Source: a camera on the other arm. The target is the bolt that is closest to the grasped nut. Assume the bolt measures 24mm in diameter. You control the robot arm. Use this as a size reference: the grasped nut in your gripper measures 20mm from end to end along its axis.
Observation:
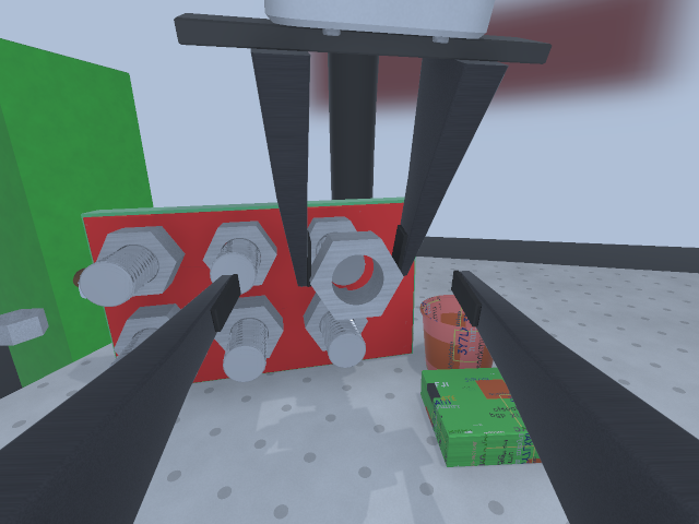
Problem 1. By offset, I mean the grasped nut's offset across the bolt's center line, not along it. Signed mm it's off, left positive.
-1.0 mm
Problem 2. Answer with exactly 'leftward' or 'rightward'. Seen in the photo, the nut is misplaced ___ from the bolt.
rightward
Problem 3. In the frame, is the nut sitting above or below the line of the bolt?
Above
